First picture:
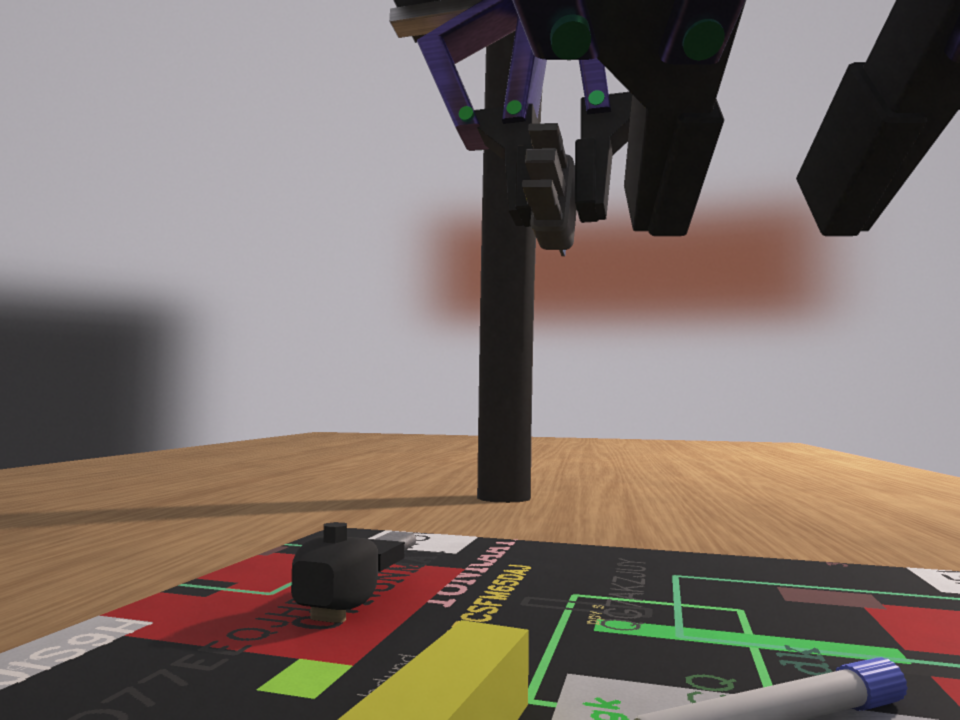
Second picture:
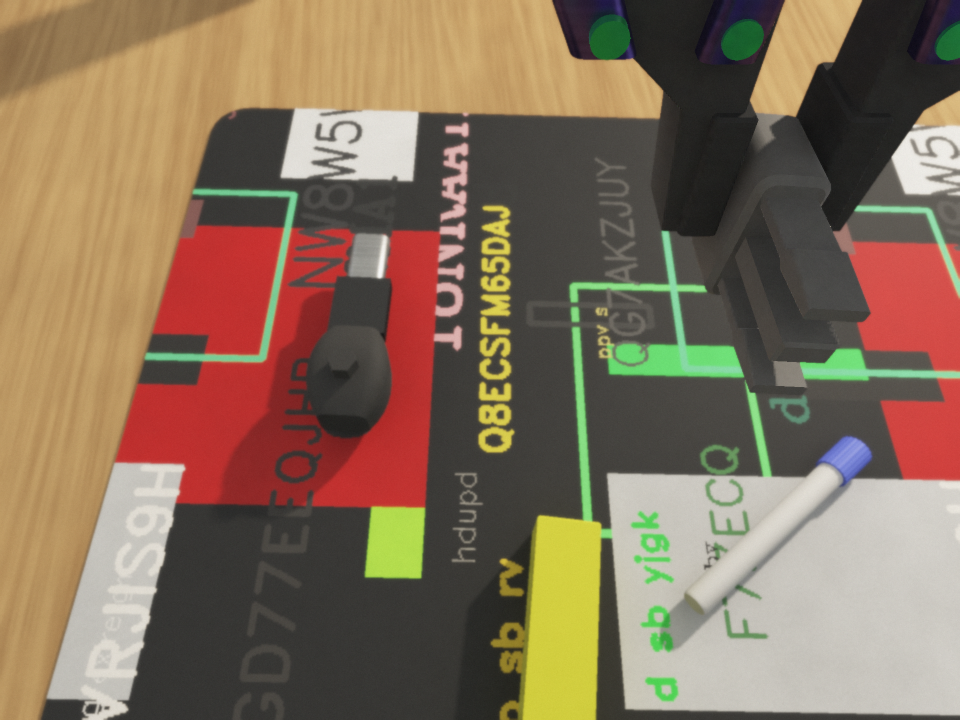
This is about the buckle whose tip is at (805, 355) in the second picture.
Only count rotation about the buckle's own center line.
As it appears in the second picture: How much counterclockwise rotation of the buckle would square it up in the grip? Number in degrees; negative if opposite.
4.9

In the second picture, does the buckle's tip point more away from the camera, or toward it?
toward

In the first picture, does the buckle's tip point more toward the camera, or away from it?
toward
